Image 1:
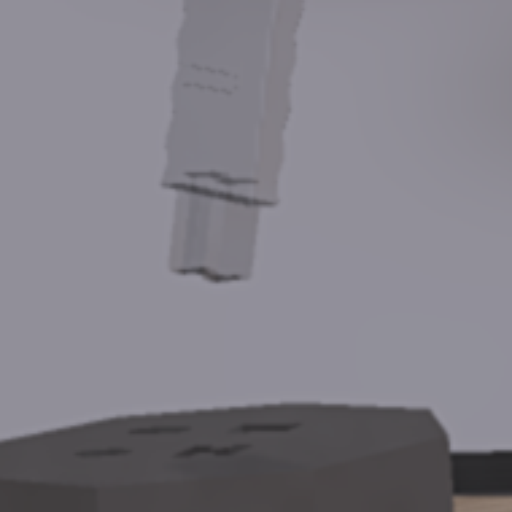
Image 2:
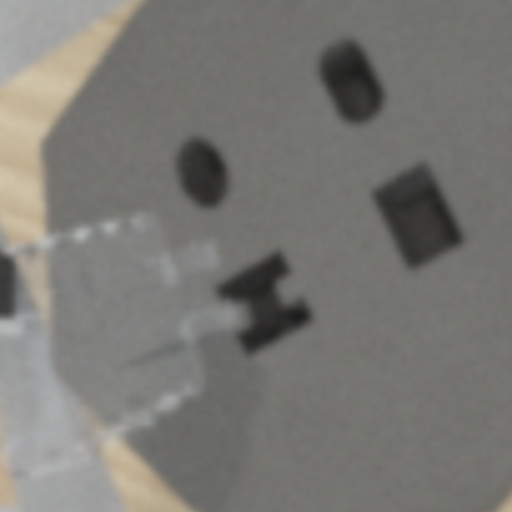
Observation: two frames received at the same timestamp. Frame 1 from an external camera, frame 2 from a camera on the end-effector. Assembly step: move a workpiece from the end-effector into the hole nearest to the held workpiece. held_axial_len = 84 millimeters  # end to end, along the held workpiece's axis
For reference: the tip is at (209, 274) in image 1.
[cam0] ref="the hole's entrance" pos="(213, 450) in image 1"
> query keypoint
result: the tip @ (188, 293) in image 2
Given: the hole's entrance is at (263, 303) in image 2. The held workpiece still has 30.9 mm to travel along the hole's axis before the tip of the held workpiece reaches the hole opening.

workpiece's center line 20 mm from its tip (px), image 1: (223, 161)
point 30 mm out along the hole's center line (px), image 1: (199, 281)
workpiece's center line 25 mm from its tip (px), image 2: (117, 323)
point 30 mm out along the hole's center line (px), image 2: (180, 286)
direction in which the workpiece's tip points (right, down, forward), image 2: [0.32, -0.21, 0.93]
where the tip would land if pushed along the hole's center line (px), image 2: (273, 310)
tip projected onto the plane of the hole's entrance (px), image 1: (223, 449)
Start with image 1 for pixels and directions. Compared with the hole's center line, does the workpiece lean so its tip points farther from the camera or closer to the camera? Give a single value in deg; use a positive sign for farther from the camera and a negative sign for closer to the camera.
+6.2
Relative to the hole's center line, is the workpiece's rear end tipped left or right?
right
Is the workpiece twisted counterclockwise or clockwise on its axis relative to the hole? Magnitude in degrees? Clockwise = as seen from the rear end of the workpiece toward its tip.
13.3° clockwise
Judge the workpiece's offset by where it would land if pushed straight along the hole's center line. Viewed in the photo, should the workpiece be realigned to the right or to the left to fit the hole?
Left
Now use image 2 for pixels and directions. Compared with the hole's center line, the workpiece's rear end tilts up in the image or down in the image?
down
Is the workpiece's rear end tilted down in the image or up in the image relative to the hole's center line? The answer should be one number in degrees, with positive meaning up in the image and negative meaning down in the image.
-10.6
